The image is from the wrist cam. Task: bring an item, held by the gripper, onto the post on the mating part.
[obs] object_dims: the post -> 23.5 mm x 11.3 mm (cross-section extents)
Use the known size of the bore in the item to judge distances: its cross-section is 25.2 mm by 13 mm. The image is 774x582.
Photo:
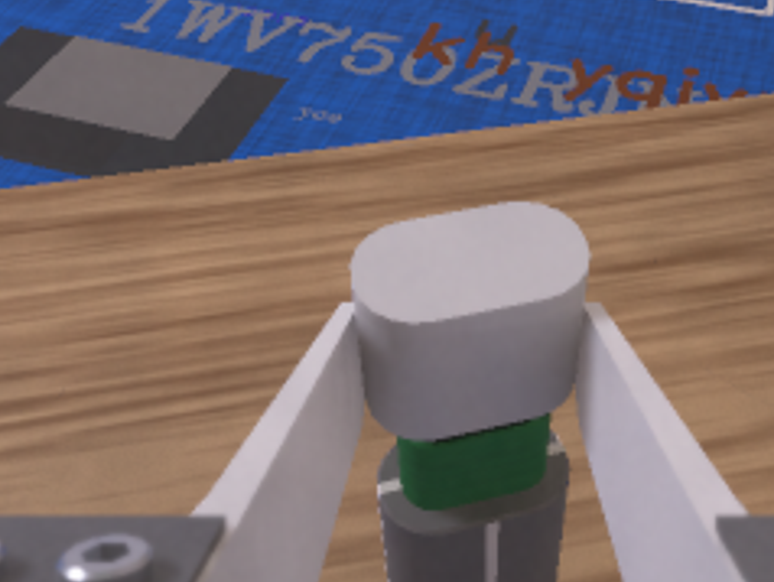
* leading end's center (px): (470, 379)
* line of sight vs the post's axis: 36 degrees

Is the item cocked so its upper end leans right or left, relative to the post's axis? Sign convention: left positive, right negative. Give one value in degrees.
0
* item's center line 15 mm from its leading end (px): (470, 306)
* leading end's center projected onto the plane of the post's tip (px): (470, 426)
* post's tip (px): (473, 406)

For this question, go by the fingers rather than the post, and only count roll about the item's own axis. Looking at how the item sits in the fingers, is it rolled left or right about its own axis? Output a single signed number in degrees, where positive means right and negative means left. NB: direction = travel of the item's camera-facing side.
15

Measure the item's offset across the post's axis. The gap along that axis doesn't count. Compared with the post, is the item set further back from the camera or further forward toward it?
Further forward

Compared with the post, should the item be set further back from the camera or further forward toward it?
Further back
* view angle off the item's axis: 38 degrees

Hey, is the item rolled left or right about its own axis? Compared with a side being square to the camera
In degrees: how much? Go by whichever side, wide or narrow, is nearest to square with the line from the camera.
15 degrees right
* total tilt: 0 degrees
